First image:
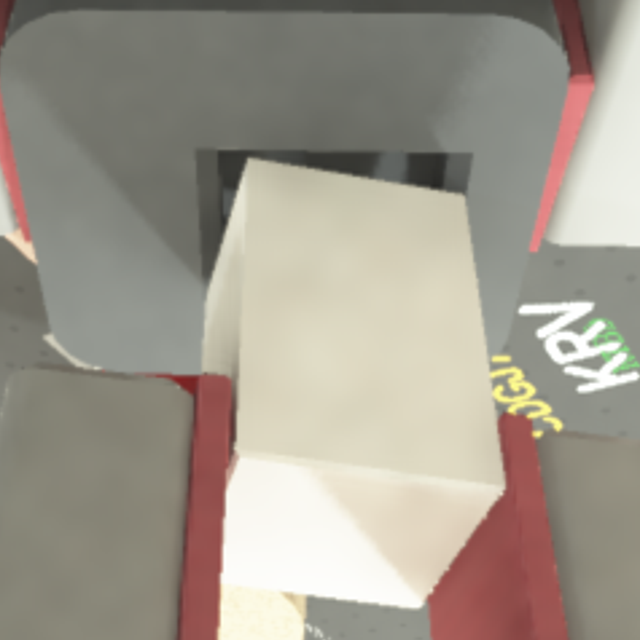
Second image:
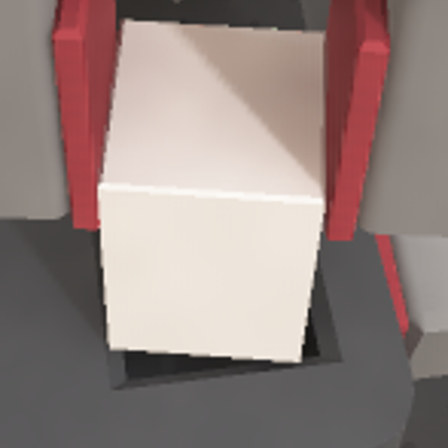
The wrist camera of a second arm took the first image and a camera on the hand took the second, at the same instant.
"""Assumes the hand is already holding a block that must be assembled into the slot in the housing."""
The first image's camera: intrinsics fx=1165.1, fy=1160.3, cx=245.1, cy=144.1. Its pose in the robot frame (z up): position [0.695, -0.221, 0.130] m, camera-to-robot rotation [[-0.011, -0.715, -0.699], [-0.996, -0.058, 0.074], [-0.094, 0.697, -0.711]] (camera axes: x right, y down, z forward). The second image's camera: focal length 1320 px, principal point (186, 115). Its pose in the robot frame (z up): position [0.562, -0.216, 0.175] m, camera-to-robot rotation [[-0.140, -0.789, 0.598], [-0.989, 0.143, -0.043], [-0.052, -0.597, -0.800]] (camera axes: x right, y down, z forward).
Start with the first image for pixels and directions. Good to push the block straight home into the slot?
Not yet. Roll the block 12° anticlockwise, as seen from its rear end. Then slide it straight in.

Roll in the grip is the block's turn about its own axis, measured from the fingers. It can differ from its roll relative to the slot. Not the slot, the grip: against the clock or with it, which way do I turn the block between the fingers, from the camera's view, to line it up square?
against

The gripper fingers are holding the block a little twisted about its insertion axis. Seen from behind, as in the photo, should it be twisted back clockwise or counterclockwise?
Counterclockwise
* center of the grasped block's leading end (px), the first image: (328, 245)
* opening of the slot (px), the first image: (328, 242)
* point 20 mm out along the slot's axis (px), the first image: (334, 462)
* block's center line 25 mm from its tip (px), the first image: (336, 532)
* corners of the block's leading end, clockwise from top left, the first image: (248, 154), (463, 192), (398, 323), (206, 293)
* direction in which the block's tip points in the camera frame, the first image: [0.03, -0.69, 0.72]
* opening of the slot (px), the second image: (209, 275)
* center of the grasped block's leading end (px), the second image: (210, 275)
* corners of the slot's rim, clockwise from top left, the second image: (105, 207), (285, 187), (322, 348), (126, 372)
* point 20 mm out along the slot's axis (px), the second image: (215, 148)
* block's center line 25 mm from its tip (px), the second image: (217, 108)
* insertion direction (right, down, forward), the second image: [-0.01, 0.61, 0.79]
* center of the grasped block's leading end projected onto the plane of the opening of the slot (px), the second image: (210, 276)
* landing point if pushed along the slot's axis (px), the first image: (328, 243)

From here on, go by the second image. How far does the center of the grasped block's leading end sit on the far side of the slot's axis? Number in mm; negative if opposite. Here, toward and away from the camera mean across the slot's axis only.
-0.1
